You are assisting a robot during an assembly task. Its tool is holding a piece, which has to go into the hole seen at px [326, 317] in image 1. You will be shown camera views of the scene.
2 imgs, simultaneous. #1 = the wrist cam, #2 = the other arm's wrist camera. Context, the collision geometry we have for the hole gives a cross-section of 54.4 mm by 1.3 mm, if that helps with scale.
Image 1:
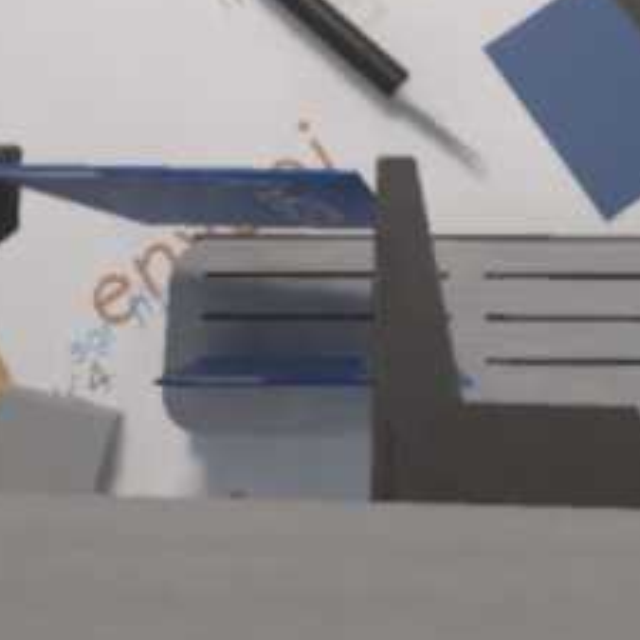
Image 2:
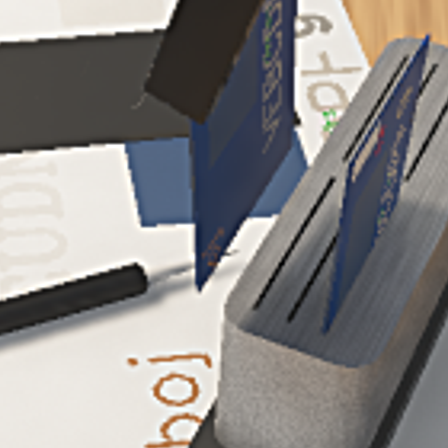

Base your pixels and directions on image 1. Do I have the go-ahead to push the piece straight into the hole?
Not yet. Tilt the piece's rear end 5.3° right and 2.2° down in the image, pivoting on its leading end. Shift the piece 11.3 mm right and 18.6 mm down in the image. Then push it straight in.
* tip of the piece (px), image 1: (272, 226)
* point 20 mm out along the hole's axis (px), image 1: (322, 320)
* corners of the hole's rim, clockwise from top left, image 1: (206, 313), (445, 314), (446, 321), (206, 319)
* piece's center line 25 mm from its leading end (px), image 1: (248, 214)
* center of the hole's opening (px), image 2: (328, 251)
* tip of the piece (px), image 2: (246, 216)
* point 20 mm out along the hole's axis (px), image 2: (338, 190)
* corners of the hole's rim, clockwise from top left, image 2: (361, 188), (366, 190), (292, 319), (287, 318)
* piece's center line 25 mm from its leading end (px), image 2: (246, 140)
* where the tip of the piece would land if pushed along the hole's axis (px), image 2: (243, 255)
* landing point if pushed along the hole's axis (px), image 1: (277, 229)
